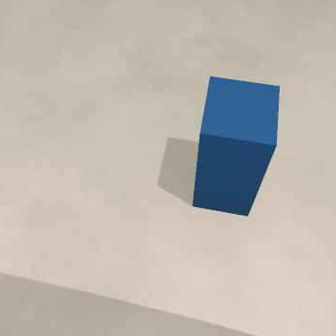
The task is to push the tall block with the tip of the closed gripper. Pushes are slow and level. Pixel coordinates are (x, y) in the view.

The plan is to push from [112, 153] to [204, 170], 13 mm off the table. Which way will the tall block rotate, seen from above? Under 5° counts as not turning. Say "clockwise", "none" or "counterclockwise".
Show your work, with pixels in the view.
In the view, it goes mostly right.
The center of mass is at [230, 153]. Projected to the push's height, it's at [225, 174].
The push's line passes through the center of mass.
Pushing right, through the center of mass, slides it with almost no turn.
Answer: none
